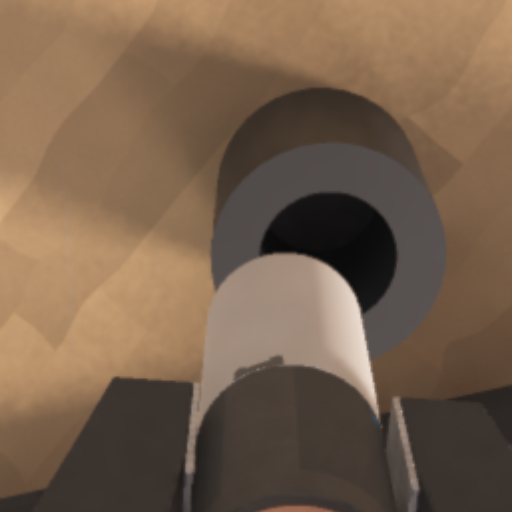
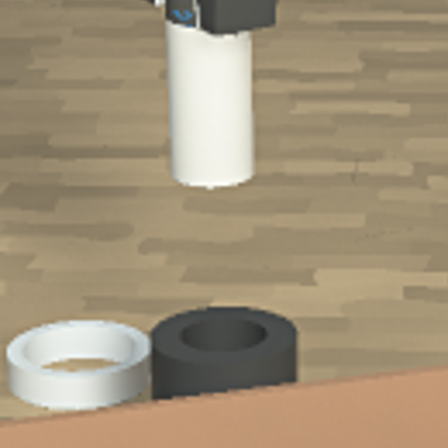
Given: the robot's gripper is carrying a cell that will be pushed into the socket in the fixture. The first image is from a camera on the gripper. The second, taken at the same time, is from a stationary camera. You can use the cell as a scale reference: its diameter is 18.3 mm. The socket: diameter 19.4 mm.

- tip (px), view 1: [283, 326]
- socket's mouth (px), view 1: [327, 259]
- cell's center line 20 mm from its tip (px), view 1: [286, 388]
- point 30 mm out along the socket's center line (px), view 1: [337, 331]
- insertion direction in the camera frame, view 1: [0.07, -0.41, 0.91]
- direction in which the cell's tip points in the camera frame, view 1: [0.07, -0.41, 0.91]
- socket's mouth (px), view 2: [223, 334]
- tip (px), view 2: [212, 174]
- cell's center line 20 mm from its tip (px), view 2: [209, 88]
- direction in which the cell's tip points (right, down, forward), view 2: [0.00, 0.93, 0.36]
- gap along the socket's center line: 35.5 mm
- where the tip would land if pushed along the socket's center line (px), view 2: [216, 322]
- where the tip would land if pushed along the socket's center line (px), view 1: [279, 241]

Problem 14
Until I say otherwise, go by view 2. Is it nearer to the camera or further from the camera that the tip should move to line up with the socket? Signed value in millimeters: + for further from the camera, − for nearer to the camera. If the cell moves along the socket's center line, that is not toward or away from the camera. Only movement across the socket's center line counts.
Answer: -7.1

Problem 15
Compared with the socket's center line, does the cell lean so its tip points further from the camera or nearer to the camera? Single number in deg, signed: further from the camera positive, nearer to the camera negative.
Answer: 0

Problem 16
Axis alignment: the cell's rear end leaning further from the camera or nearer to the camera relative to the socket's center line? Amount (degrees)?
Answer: 0°
